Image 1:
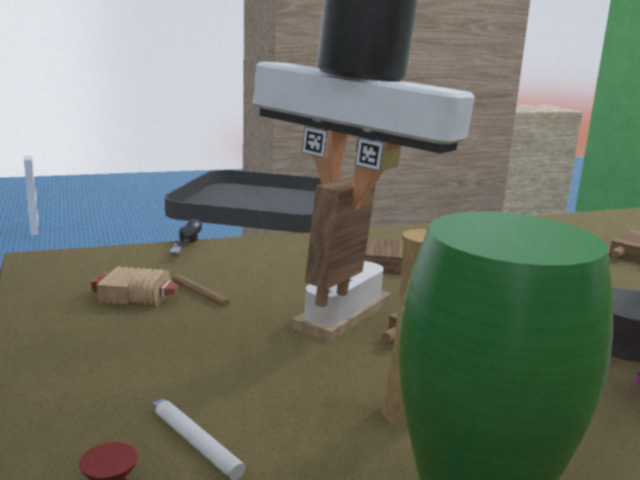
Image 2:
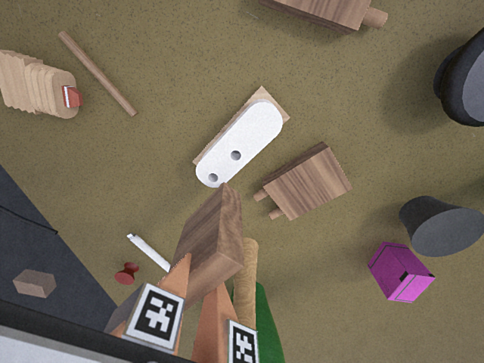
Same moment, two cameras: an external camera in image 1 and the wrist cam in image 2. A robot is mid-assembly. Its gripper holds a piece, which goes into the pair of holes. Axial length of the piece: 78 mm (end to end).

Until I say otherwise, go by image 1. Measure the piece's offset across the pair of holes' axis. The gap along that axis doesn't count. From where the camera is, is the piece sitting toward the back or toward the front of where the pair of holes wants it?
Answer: front
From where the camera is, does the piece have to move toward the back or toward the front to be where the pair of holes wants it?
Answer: back
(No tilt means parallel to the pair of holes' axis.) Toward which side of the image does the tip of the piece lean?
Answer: Left
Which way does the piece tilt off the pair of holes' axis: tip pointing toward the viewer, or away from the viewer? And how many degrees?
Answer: 1° toward
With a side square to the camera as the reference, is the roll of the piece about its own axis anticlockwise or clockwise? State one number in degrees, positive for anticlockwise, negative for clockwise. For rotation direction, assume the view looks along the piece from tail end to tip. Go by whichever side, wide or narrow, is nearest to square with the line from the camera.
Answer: -28
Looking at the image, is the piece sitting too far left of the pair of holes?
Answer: Yes
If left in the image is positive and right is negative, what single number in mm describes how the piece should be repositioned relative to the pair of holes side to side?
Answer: -3.2 mm
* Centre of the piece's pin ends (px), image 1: x=331, y=299
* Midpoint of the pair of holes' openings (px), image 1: x=337, y=285
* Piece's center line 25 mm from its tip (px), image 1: x=336, y=263
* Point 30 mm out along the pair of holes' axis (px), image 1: x=339, y=244
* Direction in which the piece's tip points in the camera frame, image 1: [-0.12, 0.95, 0.30]
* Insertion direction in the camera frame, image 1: [-0.04, 0.95, 0.31]
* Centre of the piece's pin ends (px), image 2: x=214, y=196
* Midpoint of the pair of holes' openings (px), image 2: x=224, y=167
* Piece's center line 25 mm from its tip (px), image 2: x=211, y=215
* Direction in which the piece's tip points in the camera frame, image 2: [-0.03, -0.48, 0.88]
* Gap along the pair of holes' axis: 1.5 mm
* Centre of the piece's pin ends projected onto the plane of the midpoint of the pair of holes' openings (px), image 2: x=214, y=195
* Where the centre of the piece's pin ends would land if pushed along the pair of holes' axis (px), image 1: x=331, y=301
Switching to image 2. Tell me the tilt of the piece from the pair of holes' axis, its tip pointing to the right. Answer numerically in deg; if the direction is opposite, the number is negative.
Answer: -4
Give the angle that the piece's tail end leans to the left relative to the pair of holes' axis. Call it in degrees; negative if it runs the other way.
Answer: -4
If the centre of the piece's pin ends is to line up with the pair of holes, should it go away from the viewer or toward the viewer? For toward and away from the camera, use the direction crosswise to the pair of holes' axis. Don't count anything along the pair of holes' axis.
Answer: Toward
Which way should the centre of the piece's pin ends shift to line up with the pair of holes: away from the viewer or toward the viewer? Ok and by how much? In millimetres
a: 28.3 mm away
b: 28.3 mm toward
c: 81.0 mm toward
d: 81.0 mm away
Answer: b
